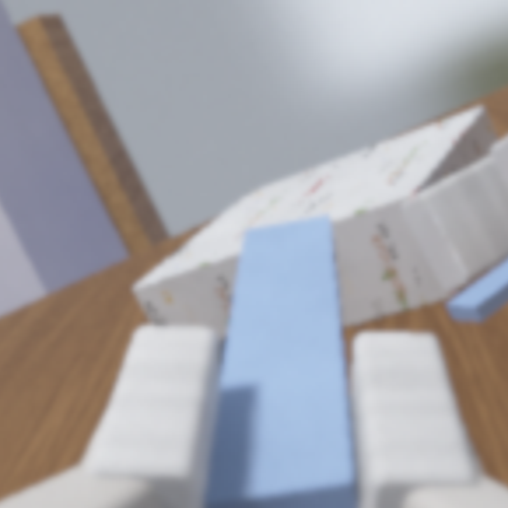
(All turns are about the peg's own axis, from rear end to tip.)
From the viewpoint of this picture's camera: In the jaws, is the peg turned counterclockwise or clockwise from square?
counterclockwise
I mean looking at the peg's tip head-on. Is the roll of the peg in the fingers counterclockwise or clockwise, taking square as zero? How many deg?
clockwise, 12°
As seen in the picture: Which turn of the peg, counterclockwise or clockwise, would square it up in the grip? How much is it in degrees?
clockwise, 12°
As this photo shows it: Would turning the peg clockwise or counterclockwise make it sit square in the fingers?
clockwise
